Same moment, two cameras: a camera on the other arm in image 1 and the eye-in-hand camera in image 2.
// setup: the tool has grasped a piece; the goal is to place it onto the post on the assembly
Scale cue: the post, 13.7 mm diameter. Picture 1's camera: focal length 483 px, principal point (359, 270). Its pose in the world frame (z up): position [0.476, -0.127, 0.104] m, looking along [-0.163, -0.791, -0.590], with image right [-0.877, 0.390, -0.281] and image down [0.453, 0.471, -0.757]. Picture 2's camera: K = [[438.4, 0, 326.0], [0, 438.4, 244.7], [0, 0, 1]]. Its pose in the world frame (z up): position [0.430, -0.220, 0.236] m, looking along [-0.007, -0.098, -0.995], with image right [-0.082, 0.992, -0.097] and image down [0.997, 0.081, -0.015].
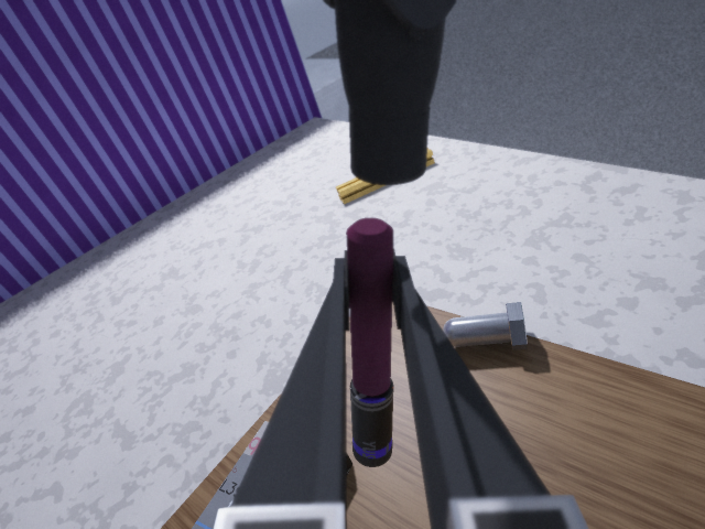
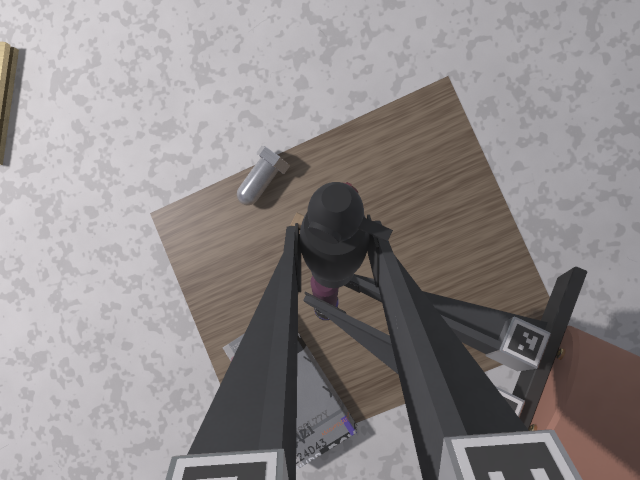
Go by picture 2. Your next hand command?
Move the piece 4 mm to the left and 4 mm toward the bottom of the picture. Then guide it straight on.
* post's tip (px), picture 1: (369, 225)
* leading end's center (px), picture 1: (388, 169)
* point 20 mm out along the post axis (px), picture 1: (369, 158)
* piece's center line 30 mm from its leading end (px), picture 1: (389, 43)
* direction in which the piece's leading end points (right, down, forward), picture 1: [0.02, 0.81, 0.58]
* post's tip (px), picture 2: (324, 281)
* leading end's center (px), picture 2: (333, 266)
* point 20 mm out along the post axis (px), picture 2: (324, 273)
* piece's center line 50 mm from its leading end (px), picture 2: (334, 232)
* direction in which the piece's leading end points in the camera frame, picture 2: [0.00, 0.26, 0.97]
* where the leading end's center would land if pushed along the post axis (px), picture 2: (332, 274)
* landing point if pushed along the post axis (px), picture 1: (387, 228)
